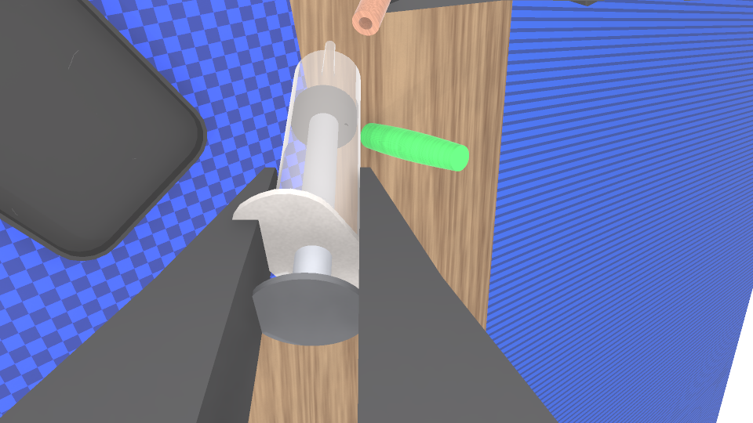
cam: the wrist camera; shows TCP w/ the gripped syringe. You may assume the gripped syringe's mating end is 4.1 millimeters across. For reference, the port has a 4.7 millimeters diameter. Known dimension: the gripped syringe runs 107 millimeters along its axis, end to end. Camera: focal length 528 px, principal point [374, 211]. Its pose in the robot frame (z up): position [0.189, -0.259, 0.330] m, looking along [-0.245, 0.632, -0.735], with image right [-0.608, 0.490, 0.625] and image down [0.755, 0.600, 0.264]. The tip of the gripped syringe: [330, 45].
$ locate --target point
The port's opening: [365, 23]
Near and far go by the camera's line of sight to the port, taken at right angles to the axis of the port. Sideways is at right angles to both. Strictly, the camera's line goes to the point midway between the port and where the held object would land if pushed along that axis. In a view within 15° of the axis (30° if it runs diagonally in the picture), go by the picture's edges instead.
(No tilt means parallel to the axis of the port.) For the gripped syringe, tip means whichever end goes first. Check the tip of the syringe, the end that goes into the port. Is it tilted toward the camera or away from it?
Away from it
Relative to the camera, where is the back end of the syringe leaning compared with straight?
Toward the camera
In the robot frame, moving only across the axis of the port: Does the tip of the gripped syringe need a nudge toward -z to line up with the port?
no
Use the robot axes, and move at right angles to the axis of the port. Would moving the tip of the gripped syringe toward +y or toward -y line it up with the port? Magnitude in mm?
+y, 0.4 mm
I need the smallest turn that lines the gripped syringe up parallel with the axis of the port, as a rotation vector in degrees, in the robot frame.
[0, 18, -1]
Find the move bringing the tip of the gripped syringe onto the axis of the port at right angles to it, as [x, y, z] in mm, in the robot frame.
[-5.5, 0.4, 10.8]
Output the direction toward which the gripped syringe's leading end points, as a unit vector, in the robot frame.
[-0.71, -0.01, -0.71]
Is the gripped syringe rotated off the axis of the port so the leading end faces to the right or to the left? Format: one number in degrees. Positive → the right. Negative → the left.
-11
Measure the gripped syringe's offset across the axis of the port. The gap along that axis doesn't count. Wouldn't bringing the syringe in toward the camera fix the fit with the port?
Yes
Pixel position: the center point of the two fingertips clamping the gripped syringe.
[319, 185]
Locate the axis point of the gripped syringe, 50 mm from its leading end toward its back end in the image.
[322, 137]
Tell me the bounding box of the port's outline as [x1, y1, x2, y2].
[358, 17, 372, 29]
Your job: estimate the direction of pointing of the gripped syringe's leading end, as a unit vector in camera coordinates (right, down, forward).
[-0.02, -0.73, 0.68]
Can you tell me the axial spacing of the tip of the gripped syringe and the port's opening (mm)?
6.9 mm
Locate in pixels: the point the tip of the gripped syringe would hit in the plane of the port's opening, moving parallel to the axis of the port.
[336, 32]
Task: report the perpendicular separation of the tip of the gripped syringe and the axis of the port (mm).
12.2 mm
